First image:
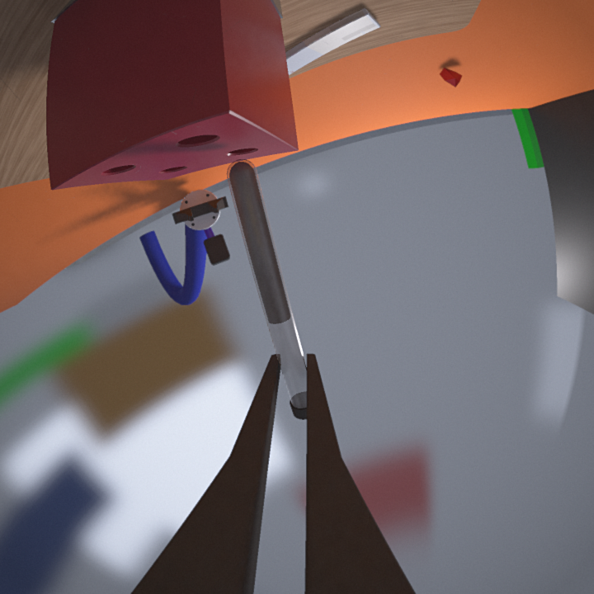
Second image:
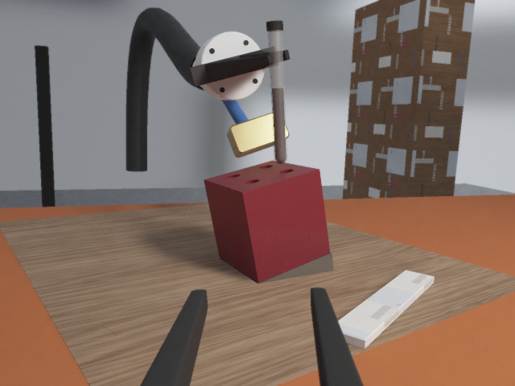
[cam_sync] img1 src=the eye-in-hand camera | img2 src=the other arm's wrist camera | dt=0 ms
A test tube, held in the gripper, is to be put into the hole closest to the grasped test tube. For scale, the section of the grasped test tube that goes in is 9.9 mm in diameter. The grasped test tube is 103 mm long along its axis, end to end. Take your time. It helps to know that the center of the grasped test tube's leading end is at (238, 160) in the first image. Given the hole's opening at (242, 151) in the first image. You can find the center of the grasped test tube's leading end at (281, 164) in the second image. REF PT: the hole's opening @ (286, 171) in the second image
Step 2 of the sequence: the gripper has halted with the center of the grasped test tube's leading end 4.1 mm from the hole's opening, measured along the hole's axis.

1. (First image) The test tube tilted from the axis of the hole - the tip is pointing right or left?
Left
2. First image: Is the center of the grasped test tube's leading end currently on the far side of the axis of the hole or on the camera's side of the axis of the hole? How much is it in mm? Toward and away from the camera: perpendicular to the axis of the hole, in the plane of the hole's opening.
Camera's side, 8.7 mm
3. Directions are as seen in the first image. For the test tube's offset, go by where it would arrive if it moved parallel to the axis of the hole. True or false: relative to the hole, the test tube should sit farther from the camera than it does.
True
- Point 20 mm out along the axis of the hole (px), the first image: (249, 206)
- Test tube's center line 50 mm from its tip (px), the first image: (274, 301)
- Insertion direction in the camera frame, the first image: [-0.12, -0.93, -0.34]
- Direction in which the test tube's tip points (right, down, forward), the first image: [-0.22, -0.91, -0.35]
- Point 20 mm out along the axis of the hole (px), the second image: (282, 145)
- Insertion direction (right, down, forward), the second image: [0.16, 0.95, 0.28]
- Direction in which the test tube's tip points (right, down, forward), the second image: [0.05, 0.96, 0.26]
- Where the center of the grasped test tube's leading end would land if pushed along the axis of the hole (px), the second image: (281, 169)
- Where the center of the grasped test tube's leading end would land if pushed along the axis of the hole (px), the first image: (236, 148)
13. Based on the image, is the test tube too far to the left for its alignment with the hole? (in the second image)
Yes
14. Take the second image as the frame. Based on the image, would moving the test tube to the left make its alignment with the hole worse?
Yes
